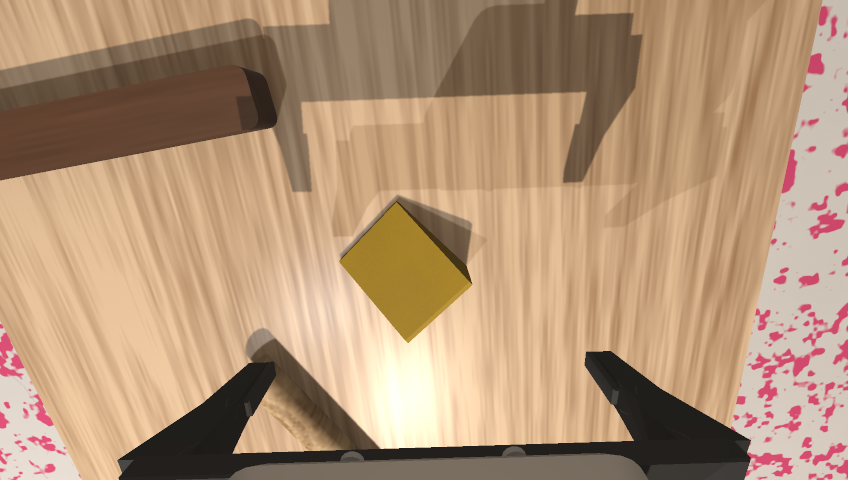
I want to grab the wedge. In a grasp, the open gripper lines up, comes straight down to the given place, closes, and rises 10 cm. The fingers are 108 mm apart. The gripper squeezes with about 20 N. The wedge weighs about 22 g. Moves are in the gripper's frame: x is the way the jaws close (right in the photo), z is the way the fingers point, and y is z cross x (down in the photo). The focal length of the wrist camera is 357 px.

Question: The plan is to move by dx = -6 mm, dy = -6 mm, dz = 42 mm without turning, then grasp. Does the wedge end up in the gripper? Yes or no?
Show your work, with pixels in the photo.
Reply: Open fingertips: [296, 298] and [533, 290]
Their height above the table: 14 mm
Way in: clear.
The fingers overlap it by 8 mm from their tips.
They meet a corner or a slope.
That's too steep for friction to hold.
Answer: No

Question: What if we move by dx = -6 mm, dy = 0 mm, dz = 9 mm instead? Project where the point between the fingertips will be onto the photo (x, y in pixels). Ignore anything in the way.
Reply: [412, 347]

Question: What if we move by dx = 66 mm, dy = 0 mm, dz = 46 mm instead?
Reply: [568, 296]
